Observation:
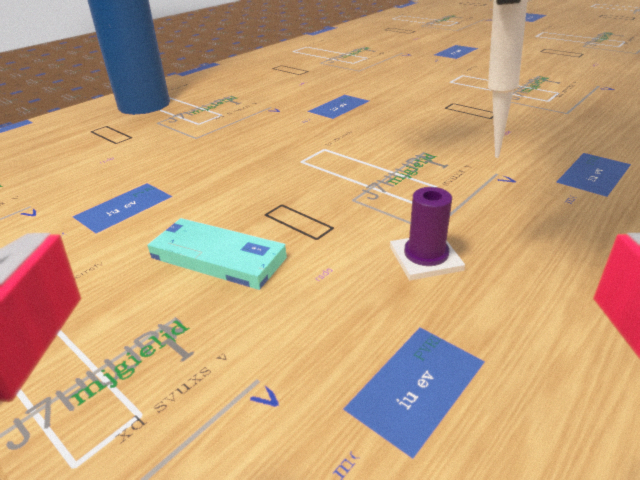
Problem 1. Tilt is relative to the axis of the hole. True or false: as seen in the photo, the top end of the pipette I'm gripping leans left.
True
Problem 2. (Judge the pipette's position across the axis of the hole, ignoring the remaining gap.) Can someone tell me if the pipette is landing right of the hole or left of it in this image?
It's landing right of it.
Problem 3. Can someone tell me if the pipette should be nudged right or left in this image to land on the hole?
It should be nudged left.
